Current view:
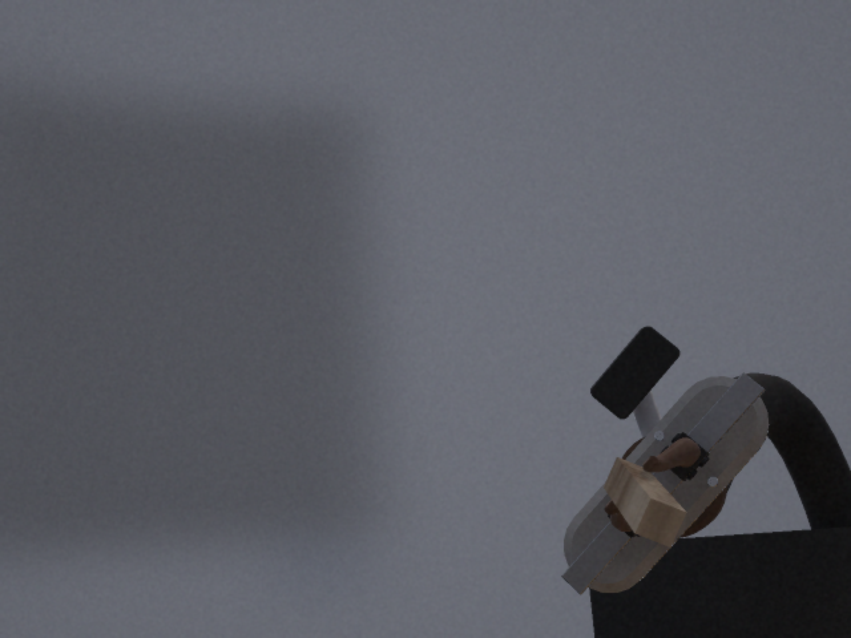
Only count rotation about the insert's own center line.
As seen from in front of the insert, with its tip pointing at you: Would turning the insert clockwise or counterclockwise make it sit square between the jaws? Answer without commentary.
clockwise

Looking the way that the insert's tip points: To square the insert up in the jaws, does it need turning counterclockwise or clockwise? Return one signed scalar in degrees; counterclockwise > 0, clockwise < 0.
17

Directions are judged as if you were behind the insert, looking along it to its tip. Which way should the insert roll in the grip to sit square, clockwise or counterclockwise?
counterclockwise

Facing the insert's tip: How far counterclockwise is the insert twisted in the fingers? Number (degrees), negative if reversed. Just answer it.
17
